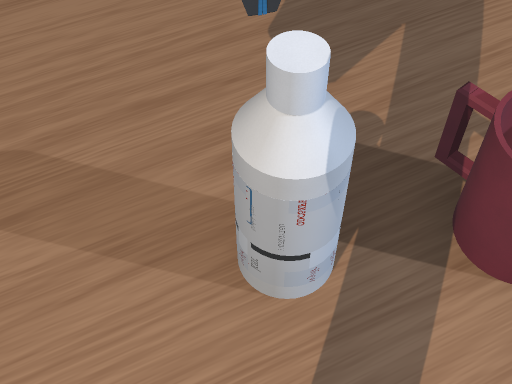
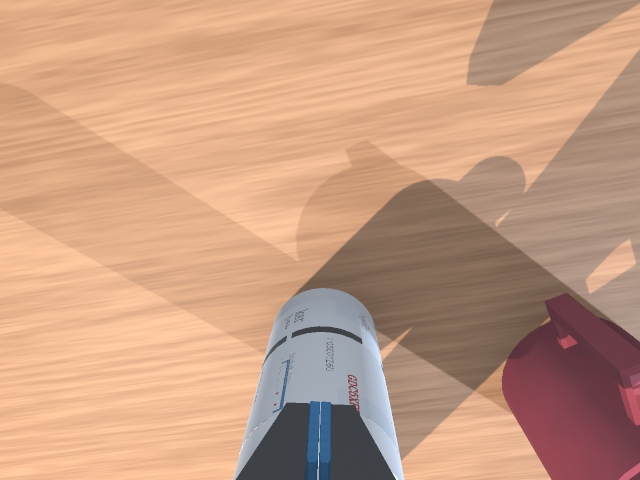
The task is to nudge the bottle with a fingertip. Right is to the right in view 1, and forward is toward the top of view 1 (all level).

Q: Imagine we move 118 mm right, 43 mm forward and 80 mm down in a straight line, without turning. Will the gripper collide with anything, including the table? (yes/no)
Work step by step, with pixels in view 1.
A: Path of the gripper's tip: (259, 8) to (438, 68)
Height above the table: 145 mm to 65 mm
Nothing is in the way.
Answer: no
